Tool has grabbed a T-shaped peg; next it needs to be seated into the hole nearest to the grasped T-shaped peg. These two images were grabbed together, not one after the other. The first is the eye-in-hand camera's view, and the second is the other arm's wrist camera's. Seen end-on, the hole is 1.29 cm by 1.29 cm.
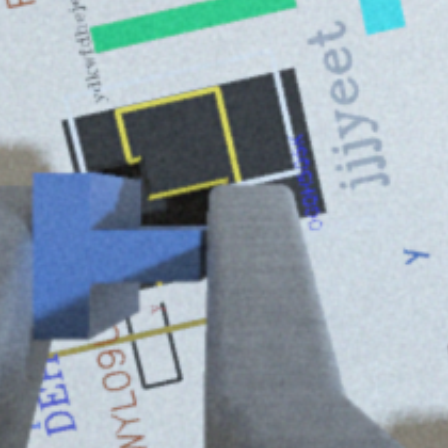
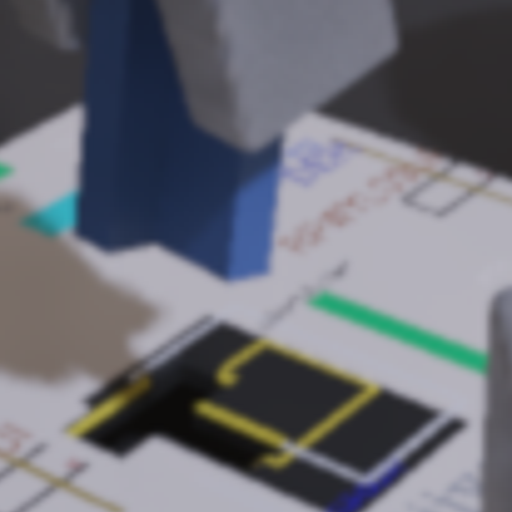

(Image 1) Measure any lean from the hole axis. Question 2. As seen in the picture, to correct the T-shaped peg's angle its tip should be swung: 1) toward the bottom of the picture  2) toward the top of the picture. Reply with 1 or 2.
2
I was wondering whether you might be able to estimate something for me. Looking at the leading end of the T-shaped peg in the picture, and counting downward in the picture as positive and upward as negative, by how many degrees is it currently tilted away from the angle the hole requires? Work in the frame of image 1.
+11°
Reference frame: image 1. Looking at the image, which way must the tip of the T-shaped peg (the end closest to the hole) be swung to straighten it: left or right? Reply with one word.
left
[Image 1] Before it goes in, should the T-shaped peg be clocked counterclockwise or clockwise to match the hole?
counterclockwise
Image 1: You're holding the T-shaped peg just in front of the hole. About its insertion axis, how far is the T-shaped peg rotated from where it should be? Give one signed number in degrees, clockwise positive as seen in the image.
+13°
